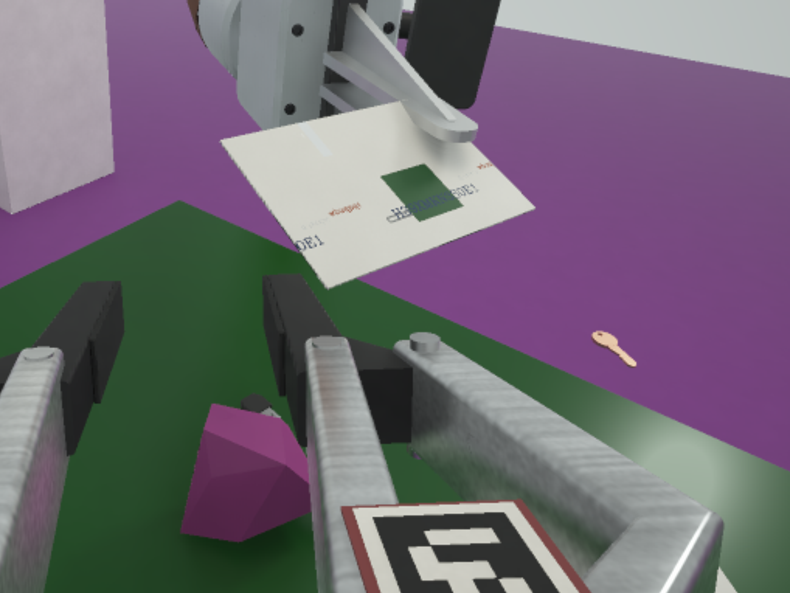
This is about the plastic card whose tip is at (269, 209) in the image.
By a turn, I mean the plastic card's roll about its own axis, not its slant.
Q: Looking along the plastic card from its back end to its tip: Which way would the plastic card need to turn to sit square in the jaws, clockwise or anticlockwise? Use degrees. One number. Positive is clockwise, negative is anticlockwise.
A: 23

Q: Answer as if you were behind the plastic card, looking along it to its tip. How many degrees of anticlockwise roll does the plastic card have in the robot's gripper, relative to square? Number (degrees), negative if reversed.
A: 23
